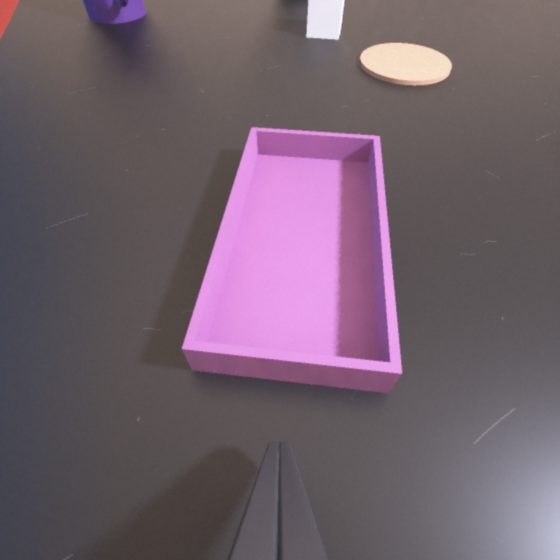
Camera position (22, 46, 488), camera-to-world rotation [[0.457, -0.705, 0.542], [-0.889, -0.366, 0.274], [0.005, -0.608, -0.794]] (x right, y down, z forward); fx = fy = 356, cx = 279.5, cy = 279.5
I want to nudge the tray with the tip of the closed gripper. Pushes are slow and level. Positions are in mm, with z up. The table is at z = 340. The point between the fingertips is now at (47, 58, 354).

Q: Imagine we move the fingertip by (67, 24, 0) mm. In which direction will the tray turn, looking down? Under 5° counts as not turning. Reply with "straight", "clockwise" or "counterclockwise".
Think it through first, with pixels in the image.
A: The push goes from (279, 452) to (298, 288).
In the image, it goes mostly up.
The center of mass is at (303, 235). Projected to the push's height, it's at (304, 225).
The push's line passes through the center of mass.
Pushing up, through the center of mass, slides it with almost no turn.
Answer: straight

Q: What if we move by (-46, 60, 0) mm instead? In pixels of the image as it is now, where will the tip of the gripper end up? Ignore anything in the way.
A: (49, 499)
